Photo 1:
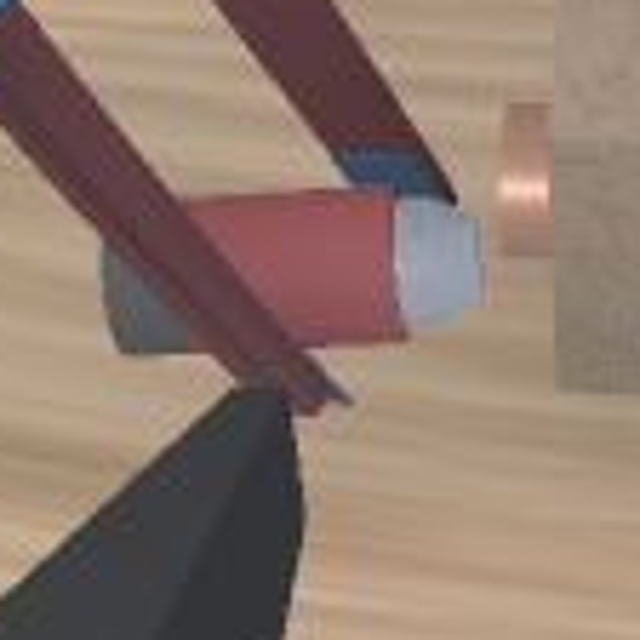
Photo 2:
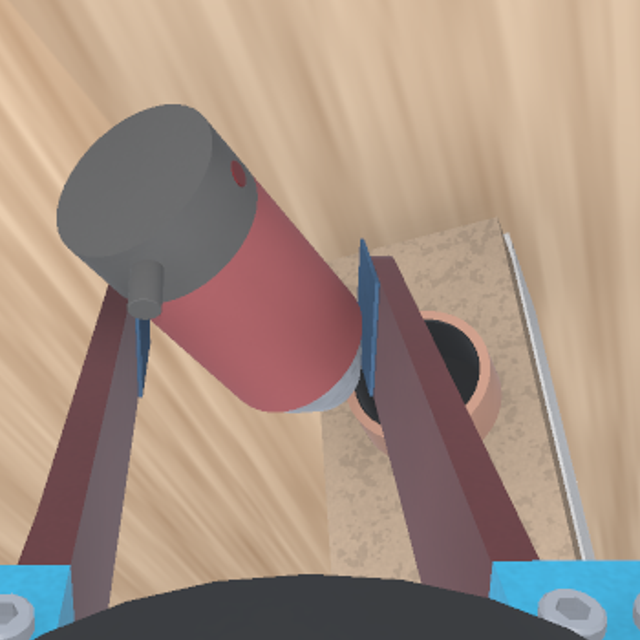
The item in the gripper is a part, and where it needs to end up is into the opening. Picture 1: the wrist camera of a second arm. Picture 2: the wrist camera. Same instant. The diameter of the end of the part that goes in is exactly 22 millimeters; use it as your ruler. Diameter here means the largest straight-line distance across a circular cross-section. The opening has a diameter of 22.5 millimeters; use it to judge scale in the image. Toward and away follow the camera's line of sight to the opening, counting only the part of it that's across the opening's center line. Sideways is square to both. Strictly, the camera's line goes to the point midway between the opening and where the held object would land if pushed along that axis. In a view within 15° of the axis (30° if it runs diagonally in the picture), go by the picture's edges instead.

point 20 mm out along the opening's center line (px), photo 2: (383, 313)
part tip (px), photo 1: (479, 258)
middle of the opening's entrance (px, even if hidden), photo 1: (505, 179)
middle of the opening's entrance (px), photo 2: (415, 373)
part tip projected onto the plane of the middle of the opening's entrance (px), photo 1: (498, 258)
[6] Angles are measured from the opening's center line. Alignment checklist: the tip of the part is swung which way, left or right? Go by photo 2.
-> right
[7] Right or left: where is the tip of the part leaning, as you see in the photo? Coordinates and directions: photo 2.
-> right
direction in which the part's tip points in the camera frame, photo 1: [1.00, -0.07, 0.06]
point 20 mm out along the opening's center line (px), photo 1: (392, 174)
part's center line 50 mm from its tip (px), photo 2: (178, 224)
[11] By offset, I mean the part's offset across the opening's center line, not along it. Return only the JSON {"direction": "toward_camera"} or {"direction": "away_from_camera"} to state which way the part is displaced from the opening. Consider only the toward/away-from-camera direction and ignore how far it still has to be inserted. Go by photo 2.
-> {"direction": "away_from_camera"}
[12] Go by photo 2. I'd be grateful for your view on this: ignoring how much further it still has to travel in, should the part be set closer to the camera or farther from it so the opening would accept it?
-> closer
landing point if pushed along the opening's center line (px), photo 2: (332, 386)
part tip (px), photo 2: (326, 377)
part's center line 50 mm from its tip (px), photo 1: (190, 275)
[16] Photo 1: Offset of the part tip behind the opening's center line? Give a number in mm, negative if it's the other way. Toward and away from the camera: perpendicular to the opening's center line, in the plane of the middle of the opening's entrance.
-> -7.7
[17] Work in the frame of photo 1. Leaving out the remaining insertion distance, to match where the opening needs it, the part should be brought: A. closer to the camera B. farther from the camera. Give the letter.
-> B
